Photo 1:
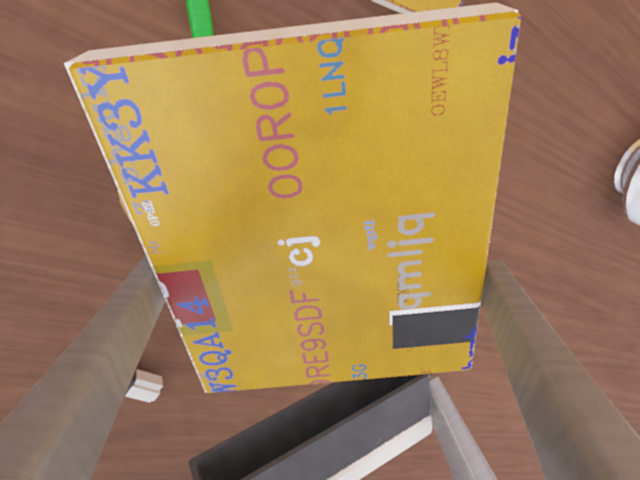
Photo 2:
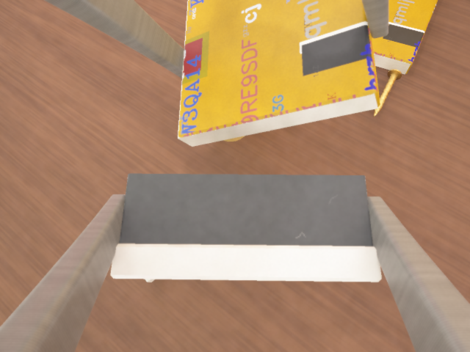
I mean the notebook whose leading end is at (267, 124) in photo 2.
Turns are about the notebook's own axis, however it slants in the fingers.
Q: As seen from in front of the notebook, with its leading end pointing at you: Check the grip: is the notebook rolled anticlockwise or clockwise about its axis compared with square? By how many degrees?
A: 2° clockwise
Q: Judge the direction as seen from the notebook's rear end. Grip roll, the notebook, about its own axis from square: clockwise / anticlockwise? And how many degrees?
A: 2° anticlockwise
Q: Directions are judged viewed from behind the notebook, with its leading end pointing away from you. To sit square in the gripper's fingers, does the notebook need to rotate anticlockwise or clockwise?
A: Clockwise
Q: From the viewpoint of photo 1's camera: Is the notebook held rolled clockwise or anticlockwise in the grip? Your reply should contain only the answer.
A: Anticlockwise
